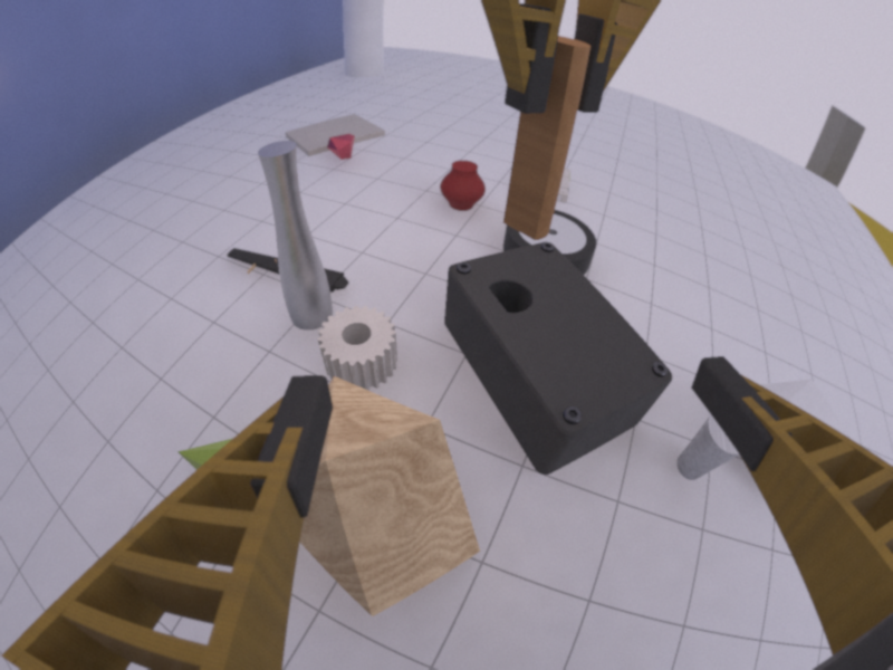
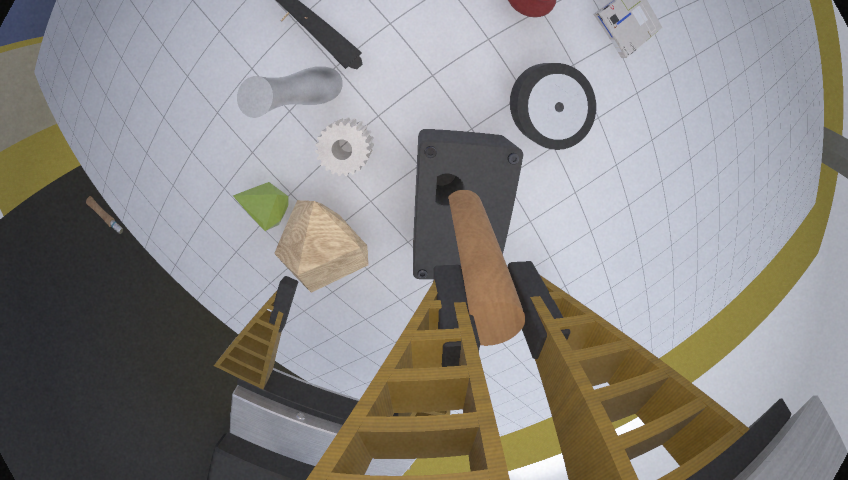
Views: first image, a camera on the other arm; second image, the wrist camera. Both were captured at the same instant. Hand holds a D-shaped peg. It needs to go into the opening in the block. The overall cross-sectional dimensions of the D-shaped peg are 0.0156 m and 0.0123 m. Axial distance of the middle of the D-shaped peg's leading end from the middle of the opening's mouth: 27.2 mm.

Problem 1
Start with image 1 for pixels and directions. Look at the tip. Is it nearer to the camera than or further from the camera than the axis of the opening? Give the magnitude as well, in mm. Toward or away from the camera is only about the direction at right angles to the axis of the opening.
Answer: Further, 5.2 mm
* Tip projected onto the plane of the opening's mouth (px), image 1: (513, 286)
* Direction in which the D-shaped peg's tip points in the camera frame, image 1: [-0.05, 0.64, 0.77]
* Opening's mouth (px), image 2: (446, 190)

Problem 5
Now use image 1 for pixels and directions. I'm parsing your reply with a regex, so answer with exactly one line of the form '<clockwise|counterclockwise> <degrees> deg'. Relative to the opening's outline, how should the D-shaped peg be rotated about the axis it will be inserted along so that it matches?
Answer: clockwise 21 deg

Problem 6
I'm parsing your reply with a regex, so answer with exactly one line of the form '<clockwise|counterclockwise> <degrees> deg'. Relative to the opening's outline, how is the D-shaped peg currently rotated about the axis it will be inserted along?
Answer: counterclockwise 21 deg
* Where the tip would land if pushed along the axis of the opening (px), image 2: (455, 183)
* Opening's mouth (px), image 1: (509, 295)
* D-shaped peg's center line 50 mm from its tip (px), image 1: (553, 80)
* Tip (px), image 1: (526, 226)

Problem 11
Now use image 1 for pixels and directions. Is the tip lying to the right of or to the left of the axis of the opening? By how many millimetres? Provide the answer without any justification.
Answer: Right, 0.5 mm
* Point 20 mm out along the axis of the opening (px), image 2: (451, 207)
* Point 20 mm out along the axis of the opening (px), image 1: (519, 251)

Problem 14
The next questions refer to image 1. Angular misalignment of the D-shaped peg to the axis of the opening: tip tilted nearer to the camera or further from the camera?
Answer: Further

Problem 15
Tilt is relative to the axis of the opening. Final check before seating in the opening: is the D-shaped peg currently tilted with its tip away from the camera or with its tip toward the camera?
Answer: It is tilted with its tip 2° away from the camera.
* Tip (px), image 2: (463, 207)
